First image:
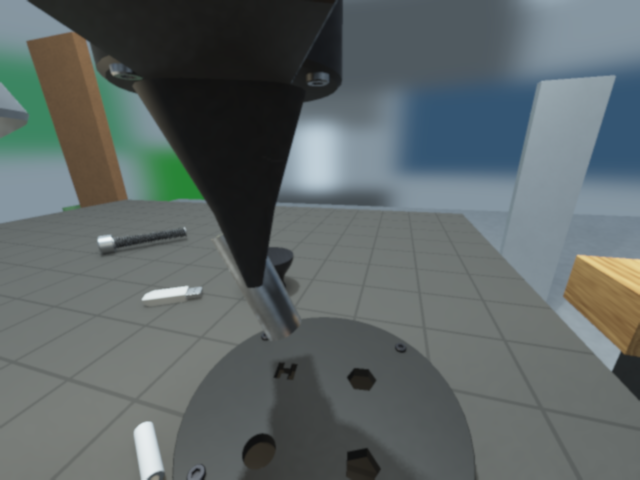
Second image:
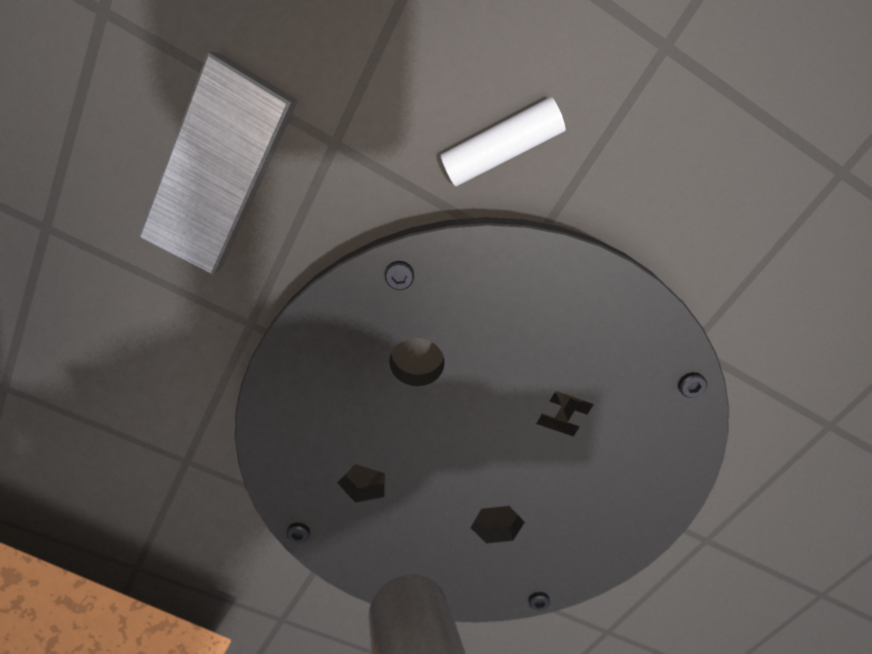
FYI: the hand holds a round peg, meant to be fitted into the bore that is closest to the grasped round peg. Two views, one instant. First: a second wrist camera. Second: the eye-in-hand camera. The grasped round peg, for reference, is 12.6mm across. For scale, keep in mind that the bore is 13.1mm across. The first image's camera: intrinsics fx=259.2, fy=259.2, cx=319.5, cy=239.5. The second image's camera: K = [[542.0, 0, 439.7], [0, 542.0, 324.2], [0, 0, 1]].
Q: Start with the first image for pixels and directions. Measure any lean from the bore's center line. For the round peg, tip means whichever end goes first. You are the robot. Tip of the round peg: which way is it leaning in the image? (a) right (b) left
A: a
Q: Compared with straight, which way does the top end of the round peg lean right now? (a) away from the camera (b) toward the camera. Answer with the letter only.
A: a
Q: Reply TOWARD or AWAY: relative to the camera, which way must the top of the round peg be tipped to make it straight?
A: TOWARD
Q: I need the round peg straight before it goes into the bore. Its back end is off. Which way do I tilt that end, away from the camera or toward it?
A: Toward the camera.
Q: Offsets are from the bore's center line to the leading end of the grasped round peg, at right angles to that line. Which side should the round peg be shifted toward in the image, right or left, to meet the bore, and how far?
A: Left, 13.7 mm
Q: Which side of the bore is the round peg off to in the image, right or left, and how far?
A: Right, 13.7 mm
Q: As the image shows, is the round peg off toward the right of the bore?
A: Yes
